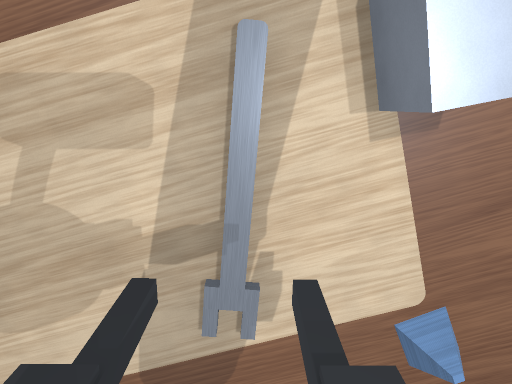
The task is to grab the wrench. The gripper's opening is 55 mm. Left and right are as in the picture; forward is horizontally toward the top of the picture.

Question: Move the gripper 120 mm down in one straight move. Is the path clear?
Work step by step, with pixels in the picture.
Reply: Path of the gripper's tip: [225, 289] to [237, 204]
Height above the table: 103 mm to -16 mm
After 105 mm, a finger hits the table at [276, 206].
Answer: No.

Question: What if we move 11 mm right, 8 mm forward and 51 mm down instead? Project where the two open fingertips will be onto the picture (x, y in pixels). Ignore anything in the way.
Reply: [202, 226] and [301, 227]

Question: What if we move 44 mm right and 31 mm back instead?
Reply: [264, 351] and [390, 352]

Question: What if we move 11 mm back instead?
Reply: [160, 311] and [291, 312]

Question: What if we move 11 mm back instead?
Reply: [160, 312] and [291, 313]

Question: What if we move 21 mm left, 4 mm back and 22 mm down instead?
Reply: [126, 272] and [242, 273]

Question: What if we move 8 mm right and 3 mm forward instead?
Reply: [177, 283] and [312, 284]

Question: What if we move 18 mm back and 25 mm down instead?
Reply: [174, 293] and [285, 294]

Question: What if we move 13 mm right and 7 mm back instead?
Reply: [191, 302] and [323, 303]
